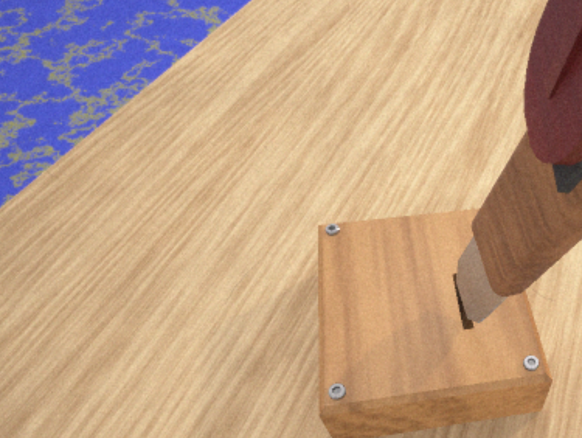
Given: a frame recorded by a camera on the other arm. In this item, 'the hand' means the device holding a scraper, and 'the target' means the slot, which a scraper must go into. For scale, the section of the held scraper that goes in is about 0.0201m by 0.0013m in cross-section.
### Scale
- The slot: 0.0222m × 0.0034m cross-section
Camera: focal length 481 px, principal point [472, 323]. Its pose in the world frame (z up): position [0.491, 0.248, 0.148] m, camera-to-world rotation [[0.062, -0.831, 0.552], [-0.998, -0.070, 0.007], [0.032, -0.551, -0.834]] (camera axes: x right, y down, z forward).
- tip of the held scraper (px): [462, 299]
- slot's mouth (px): [462, 300]
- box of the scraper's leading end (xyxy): [455, 281, 469, 318]
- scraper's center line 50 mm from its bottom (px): [524, 223]
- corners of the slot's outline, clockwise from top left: [452, 274], [462, 272], [474, 328], [463, 329]
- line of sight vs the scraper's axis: 25.0°
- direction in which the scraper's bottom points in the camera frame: [-0.29, 0.28, 0.92]
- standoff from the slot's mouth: 3.2 mm
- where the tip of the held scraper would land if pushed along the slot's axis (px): [462, 305]
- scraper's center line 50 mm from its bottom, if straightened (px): [465, 167]
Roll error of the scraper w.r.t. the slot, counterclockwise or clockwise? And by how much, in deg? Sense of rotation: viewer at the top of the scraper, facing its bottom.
counterclockwise, 10.2°
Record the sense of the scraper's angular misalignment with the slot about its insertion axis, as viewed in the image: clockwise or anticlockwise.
anticlockwise
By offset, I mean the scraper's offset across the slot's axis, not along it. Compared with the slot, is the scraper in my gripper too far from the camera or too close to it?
It's too close to the camera.
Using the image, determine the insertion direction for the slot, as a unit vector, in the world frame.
[0.00, 0.00, -1.00]
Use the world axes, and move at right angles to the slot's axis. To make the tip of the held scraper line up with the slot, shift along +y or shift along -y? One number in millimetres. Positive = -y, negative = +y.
0.0
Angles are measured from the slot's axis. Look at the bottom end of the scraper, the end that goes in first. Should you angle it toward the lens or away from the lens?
toward
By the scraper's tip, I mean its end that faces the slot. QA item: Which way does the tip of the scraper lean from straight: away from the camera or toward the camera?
The tip leans 16.1° away from the camera.
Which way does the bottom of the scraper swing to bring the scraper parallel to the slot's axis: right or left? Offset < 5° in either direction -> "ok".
right
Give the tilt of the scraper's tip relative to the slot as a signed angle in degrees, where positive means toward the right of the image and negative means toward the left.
-14.9°
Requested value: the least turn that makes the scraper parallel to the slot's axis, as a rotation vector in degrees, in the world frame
[-16, 15, 0]
